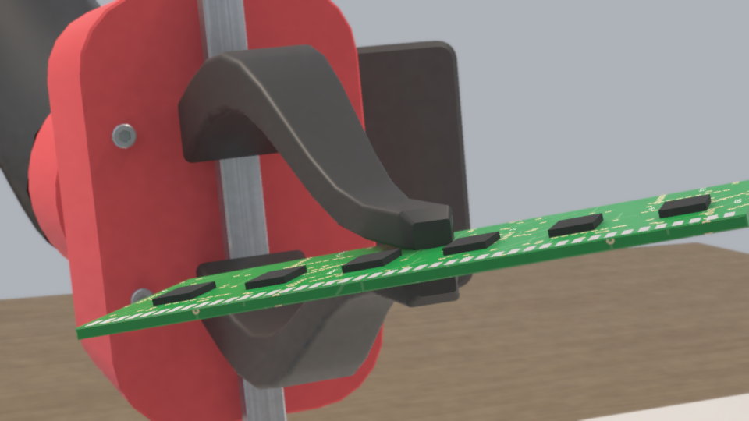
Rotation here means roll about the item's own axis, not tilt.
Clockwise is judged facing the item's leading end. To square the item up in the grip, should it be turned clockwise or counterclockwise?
Clockwise
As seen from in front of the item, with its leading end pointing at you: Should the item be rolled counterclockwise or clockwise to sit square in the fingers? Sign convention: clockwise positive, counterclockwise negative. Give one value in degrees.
+7
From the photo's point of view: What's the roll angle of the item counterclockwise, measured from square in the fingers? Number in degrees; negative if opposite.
+7
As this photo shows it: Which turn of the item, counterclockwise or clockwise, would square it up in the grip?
Clockwise
